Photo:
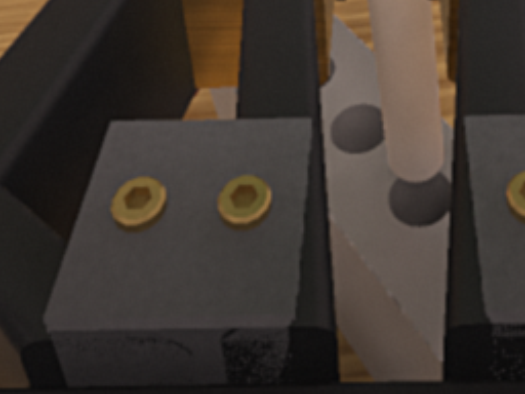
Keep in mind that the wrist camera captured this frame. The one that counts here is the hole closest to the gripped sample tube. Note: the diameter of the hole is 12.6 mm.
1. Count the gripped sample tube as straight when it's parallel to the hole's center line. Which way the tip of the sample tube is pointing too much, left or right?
It points too much to the left.
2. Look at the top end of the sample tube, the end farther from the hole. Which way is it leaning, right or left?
Right
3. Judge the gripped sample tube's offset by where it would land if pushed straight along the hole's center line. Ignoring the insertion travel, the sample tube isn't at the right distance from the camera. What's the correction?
Bring it closer to the camera.
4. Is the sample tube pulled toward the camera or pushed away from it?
pushed
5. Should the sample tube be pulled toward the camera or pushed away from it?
pulled
